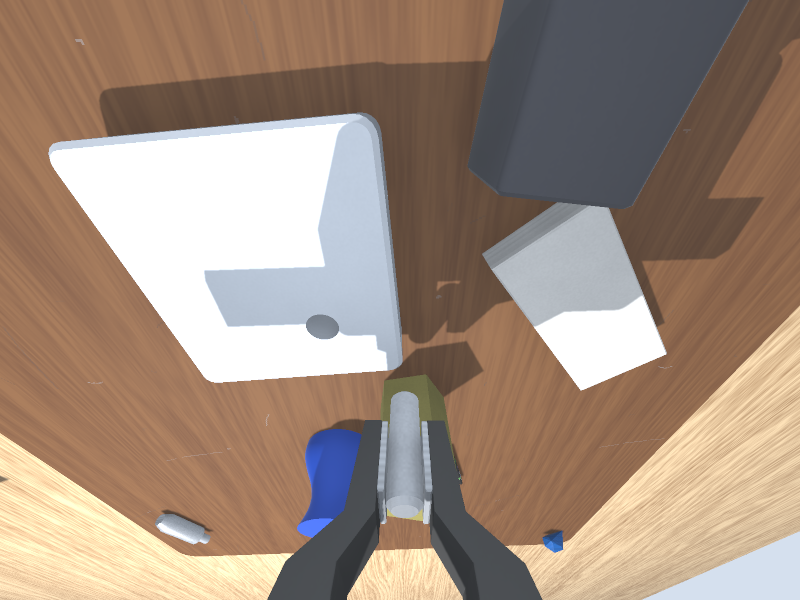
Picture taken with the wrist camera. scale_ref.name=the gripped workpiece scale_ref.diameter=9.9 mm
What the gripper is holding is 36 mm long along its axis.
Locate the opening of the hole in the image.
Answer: (322, 327)

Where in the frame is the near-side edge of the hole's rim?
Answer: (322, 314)

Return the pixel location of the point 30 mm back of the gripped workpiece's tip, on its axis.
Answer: (404, 486)

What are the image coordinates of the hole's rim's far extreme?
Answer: (322, 339)

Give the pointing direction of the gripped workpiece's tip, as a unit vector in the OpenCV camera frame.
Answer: [0.01, -0.50, 0.86]

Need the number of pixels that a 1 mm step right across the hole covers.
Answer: 3.2

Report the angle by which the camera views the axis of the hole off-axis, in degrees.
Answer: 42 deg

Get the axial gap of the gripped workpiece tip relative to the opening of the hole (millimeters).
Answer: 4.4 mm

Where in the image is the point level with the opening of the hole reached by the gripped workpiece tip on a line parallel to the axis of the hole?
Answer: (404, 387)

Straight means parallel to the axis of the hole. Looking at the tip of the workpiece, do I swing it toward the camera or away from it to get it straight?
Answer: Toward

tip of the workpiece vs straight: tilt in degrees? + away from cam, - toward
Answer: +4°

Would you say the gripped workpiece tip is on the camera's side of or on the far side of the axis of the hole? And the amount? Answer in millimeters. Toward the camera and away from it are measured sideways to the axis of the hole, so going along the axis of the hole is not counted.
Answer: far side, 26.6 mm

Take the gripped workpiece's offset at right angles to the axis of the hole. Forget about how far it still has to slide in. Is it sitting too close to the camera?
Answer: No

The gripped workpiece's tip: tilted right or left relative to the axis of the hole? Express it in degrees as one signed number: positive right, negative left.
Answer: 3

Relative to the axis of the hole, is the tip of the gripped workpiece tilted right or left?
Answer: right

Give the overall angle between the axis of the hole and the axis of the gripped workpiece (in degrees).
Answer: 5 deg
